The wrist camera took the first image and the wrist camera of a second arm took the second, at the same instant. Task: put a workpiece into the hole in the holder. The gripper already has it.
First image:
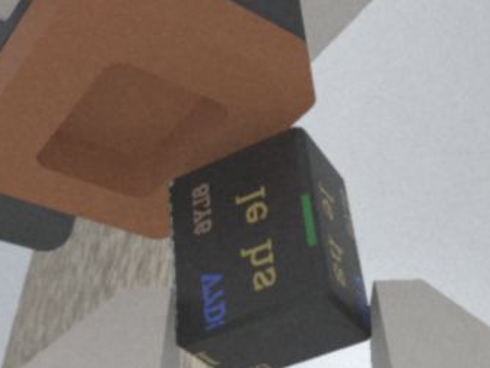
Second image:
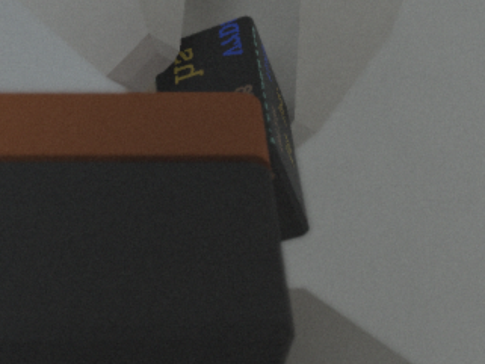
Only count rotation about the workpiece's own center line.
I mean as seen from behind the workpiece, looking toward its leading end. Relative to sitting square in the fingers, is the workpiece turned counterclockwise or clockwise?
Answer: counterclockwise
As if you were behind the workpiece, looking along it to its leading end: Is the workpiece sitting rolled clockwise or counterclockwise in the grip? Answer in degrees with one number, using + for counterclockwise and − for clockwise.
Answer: 27
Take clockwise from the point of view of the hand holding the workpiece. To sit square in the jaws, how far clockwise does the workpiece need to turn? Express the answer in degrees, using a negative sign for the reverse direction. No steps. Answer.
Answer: 27
